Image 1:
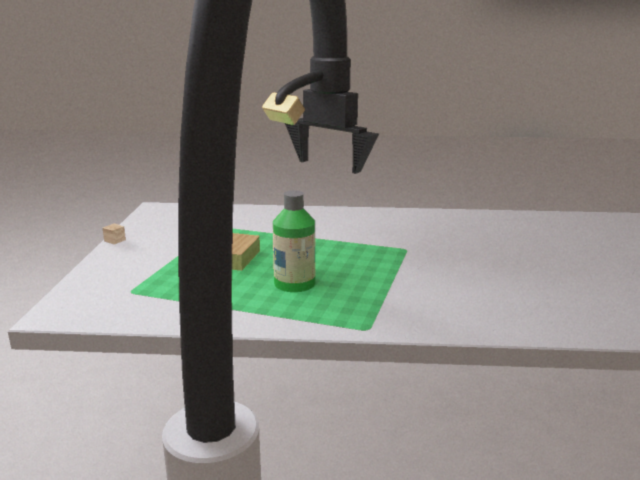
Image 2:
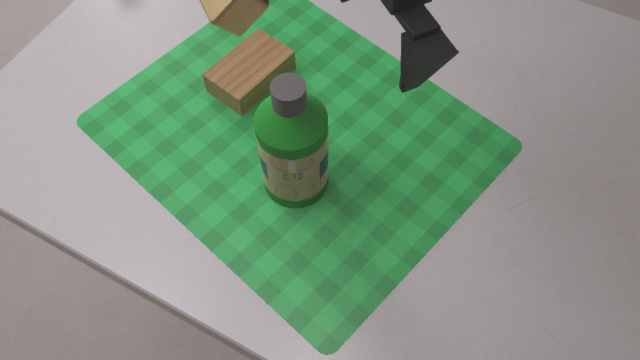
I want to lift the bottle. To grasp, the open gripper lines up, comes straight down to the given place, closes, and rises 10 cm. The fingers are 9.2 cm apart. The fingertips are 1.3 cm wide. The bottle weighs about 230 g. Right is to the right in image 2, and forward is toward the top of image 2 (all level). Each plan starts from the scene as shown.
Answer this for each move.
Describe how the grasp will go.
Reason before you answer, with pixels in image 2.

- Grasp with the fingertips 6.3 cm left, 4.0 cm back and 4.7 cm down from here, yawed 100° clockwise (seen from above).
Open fingertips: (236, 134) and (351, 109)
Their height above the table: 11.8 cm
Way in: clear.
The fingers overlap it by 2.1 cm from their tips.
They meet a corner or a slope.
That's too steep for friction to hold.
Answer: It slips out as the fingers close.

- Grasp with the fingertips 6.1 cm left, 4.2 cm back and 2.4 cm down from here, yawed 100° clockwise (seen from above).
Open fingertips: (234, 118) and (354, 93)
Their height above the table: 14.1 cm
Way in: clear.
Between the pads: nothing. They close 0.1 cm short of it.
Answer: The fingers miss it, and close on air.

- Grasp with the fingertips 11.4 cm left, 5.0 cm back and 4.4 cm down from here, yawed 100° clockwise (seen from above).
Open fingertips: (167, 142) and (286, 117)
Their height above the table: 12.1 cm
Way in: a finger hits the bottle at (284, 101).
Answer: A finger hits the bottle on the way in.

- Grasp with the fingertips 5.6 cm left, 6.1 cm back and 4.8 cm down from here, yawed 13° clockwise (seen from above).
Open fingertips: (291, 98) and (314, 196)
Their height above the table: 11.7 cm
Way in: a finger hits the bottle at (281, 79).
Answer: A finger hits the bottle on the way in.

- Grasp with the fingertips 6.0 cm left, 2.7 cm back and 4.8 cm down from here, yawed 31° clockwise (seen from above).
Open fingertips: (290, 157) and (306, 65)
Their height above the table: 11.7 cm
Way in: clear.
The fingers overlap it by 2.3 cm from their tips.
Width at the pads: 2.7 cm
Once gripped, the pads press on it about 5° from head-on.
Weight: about 230 g
Center of mass: (293, 146), 0.8 cm horizontally from the middle of where it's gripped
The pads can hold that.
Answer: It's held firmly, and lifts cleanly.

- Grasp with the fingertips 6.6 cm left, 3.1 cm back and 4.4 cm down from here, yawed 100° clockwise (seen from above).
Open fingertips: (233, 122) and (347, 98)
Their height above the table: 12.0 cm
Way in: clear.
The fingers overlap it by 1.9 cm from their tips.
Width at the pads: 2.7 cm
Once gripped, the pads press on it about 10° from head-on.
Weight: about 230 g
Center of mass: (293, 146), 0.9 cm horizontally from the middle of where it's gripped
The pads can hold that.
Answer: It's held firmly, and lifts cleanly.

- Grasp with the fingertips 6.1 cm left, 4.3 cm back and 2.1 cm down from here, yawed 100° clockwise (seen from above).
Open fingertips: (233, 117) and (354, 91)
Their height above the table: 14.4 cm
Way in: clear.
Between the pads: nothing. They close 2.8 cm short of it.
Answer: The fingers miss it, and close on air.
